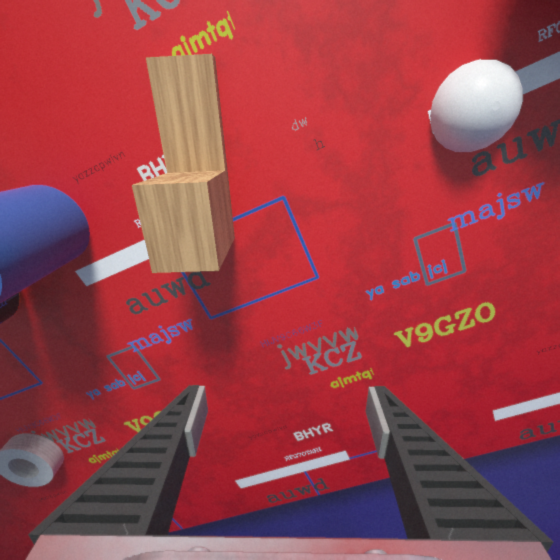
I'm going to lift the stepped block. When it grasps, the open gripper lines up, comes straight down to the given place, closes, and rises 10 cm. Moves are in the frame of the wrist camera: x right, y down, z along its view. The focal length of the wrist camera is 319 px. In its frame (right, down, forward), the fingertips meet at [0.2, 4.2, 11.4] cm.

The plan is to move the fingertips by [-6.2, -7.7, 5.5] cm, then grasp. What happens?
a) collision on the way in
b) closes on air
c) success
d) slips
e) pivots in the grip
b

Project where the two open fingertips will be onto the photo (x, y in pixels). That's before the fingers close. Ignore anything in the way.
[113, 214] and [220, 214]

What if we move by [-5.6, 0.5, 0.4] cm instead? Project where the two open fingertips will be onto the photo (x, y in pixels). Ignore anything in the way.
[57, 408] and [210, 409]

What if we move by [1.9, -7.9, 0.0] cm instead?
[259, 177] and [420, 176]

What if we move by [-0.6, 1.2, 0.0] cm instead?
[190, 431] and [349, 432]
